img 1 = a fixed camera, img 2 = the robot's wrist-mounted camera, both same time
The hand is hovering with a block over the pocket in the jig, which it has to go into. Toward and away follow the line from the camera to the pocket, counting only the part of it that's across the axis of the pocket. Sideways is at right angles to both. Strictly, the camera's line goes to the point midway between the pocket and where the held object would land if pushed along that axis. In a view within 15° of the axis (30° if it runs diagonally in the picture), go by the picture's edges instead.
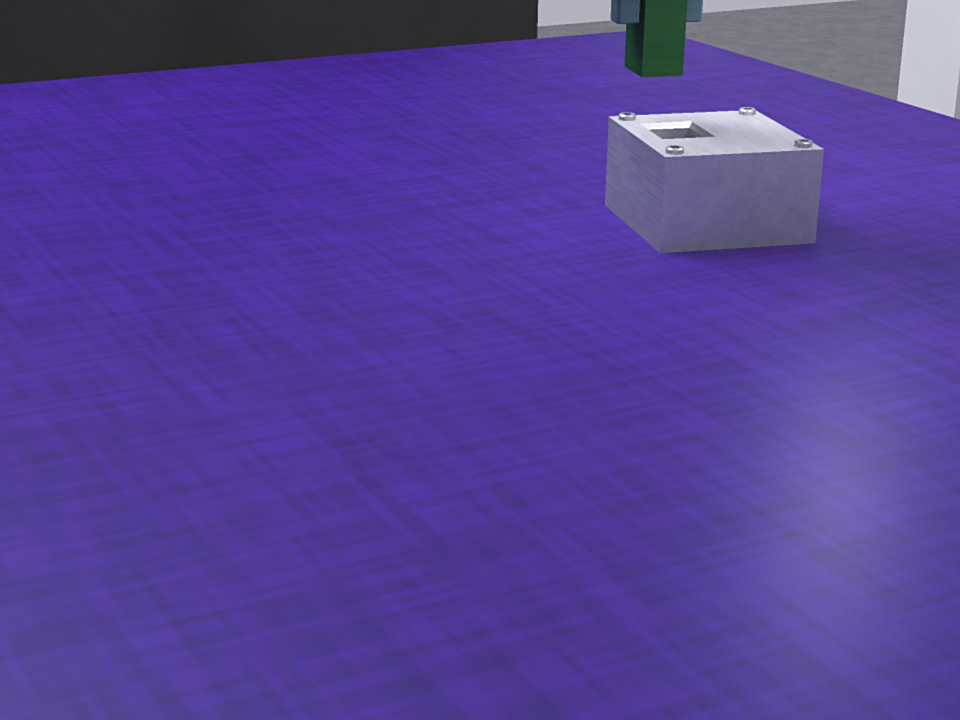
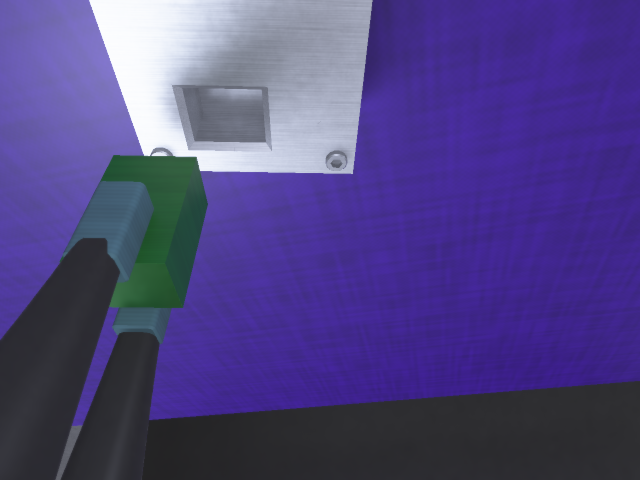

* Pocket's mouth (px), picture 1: (677, 130)
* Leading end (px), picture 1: (653, 71)
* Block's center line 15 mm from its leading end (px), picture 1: (655, 31)
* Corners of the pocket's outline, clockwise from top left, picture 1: (646, 124), (688, 122), (709, 135), (665, 137)
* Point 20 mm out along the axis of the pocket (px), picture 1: (680, 76)
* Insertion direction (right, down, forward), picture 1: [-0.01, 0.93, 0.36]
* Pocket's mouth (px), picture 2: (225, 120)
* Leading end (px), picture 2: (163, 180)
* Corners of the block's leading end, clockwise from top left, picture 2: (113, 154), (196, 156), (208, 204), (133, 202)
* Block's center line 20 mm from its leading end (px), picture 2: (142, 238)
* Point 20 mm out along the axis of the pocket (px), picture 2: (214, 166)
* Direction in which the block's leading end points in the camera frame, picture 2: [0.00, -0.76, 0.65]
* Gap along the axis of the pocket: 19.4 mm
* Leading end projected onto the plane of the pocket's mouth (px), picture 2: (179, 136)
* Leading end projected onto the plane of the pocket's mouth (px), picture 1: (650, 122)
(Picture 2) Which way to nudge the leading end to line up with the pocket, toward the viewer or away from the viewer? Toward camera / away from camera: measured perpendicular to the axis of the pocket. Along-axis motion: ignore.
Toward
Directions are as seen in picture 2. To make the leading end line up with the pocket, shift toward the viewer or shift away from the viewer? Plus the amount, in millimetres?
10.8 mm toward
